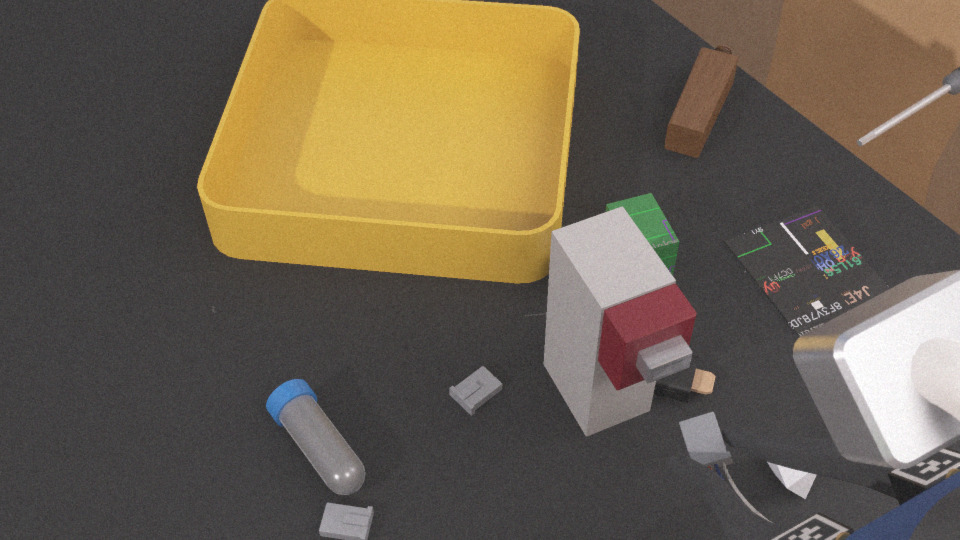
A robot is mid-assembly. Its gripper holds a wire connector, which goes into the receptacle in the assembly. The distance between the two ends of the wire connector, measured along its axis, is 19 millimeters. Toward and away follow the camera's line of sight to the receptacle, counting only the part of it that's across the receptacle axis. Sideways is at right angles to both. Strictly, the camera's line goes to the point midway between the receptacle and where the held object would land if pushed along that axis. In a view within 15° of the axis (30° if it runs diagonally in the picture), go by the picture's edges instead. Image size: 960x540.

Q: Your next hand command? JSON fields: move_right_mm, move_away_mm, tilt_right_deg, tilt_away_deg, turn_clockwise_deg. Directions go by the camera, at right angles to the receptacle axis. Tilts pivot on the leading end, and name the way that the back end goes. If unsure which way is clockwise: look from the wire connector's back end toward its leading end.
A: {"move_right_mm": 2.2, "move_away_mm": -3.9, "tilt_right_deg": 14, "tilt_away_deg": 7, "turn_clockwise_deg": 19}
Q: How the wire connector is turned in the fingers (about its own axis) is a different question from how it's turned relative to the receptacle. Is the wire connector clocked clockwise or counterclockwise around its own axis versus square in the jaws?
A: counterclockwise
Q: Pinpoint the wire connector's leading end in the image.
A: (697, 419)
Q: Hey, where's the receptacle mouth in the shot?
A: (670, 368)
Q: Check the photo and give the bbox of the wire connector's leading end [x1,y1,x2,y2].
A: [678, 410, 715, 428]
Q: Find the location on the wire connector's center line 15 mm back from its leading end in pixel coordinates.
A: (708, 455)
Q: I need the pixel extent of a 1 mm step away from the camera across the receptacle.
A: 1.2
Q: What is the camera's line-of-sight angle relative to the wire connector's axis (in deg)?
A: 61°
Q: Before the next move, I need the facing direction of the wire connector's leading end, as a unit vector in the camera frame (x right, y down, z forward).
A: [-0.15, -0.76, 0.63]
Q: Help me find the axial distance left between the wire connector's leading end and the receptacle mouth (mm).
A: 20.9 mm
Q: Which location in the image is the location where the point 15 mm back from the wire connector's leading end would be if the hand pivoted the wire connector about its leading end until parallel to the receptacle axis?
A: (719, 452)
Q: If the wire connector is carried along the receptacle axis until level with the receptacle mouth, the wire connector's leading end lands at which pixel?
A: (667, 375)
